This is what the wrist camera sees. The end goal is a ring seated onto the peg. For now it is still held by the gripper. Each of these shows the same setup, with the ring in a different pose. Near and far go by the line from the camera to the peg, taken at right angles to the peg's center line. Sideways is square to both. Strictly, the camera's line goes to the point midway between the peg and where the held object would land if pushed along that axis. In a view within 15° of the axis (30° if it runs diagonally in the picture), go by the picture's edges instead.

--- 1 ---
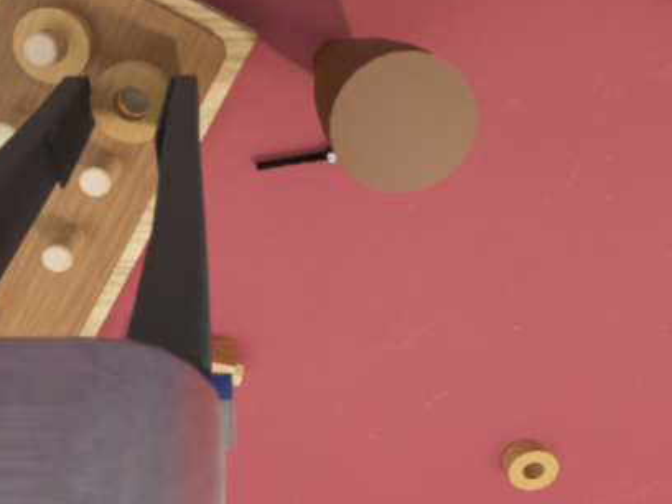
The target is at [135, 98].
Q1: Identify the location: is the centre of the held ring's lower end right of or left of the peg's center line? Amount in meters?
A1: 0.0000 m
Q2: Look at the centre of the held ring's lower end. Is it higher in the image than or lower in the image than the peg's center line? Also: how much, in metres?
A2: 0.0000 m

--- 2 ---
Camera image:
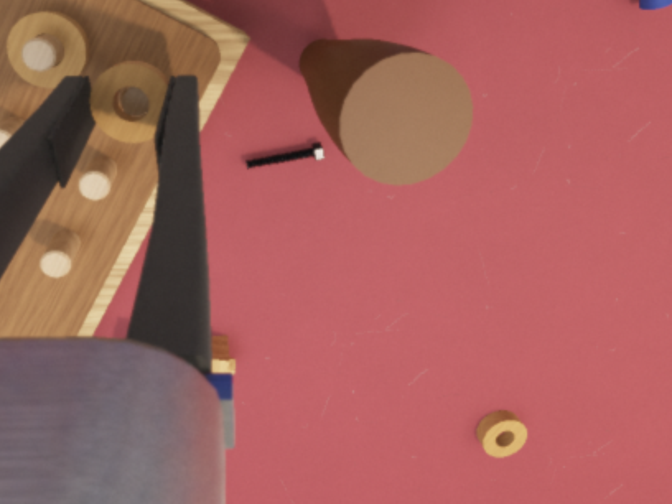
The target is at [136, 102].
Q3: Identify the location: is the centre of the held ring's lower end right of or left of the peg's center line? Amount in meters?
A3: Left, 0.0008 m
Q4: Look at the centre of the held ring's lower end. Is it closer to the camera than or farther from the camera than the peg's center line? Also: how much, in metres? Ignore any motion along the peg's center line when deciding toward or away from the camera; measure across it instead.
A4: Closer, 0.0015 m

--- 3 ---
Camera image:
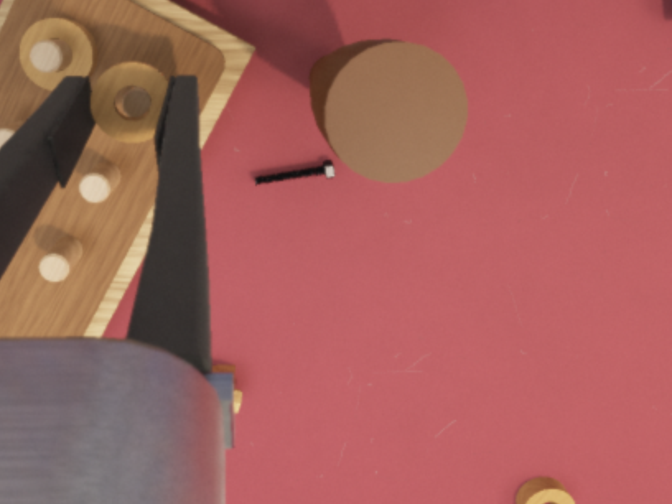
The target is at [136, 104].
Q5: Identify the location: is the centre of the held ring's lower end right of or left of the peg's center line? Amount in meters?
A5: Left, 0.0002 m
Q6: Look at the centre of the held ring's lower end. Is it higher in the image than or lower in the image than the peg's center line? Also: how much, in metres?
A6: Higher, 0.0026 m

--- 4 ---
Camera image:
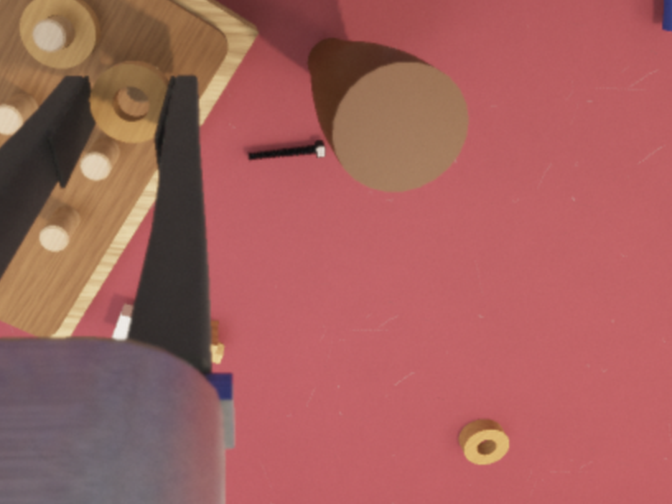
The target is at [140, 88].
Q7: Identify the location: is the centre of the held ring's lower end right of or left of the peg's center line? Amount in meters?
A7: Left, 0.0009 m
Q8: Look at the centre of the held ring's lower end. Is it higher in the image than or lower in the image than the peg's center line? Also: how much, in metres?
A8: Lower, 0.0025 m

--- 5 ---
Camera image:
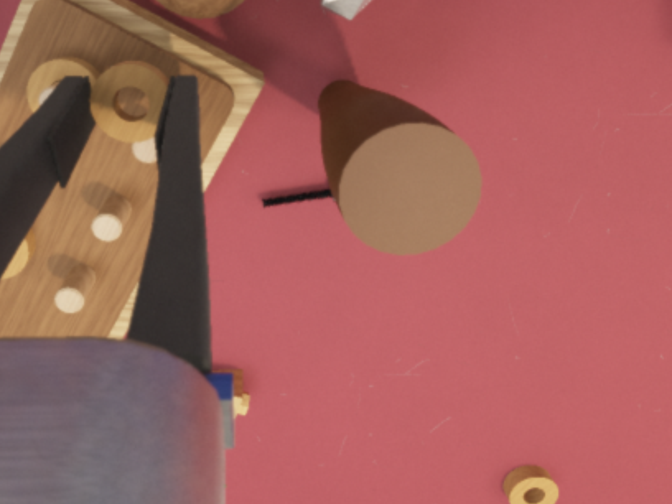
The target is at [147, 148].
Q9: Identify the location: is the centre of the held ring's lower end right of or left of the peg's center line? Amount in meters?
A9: Left, 0.0036 m
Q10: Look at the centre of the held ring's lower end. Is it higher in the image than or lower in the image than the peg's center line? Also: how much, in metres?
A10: Higher, 0.0218 m

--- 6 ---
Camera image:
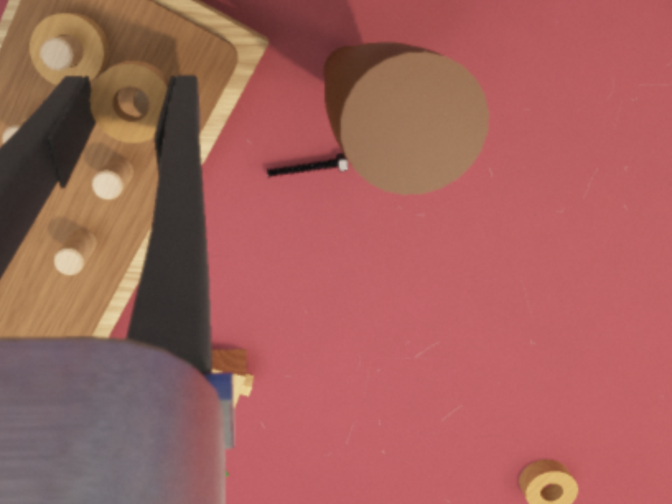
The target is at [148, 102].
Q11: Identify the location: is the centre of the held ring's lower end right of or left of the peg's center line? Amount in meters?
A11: Left, 0.0047 m
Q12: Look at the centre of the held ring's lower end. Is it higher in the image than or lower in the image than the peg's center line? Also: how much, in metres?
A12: Higher, 0.0022 m

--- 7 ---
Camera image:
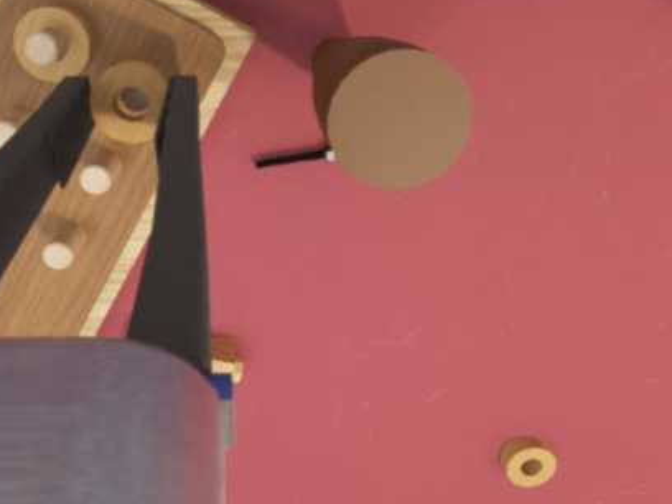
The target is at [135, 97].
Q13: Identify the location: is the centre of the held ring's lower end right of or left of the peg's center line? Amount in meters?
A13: Right, 0.0001 m
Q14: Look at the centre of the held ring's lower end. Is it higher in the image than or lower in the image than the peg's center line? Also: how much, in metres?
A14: Lower, 0.0002 m

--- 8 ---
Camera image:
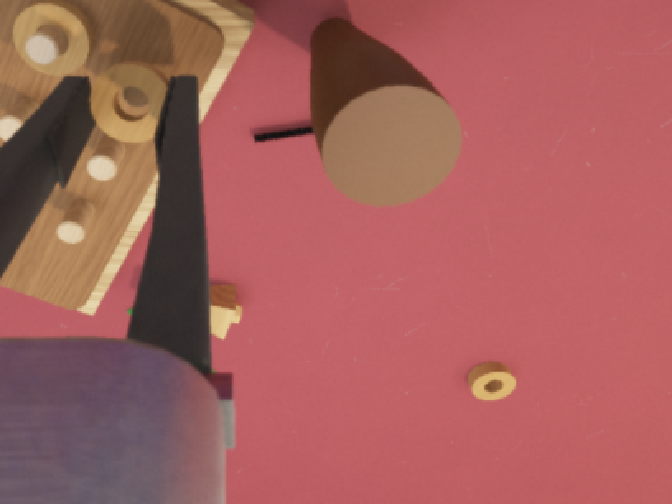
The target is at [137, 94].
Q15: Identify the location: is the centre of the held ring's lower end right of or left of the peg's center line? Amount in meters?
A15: Right, 0.0001 m
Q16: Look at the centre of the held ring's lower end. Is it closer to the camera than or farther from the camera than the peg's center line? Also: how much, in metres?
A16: Closer, 0.0017 m
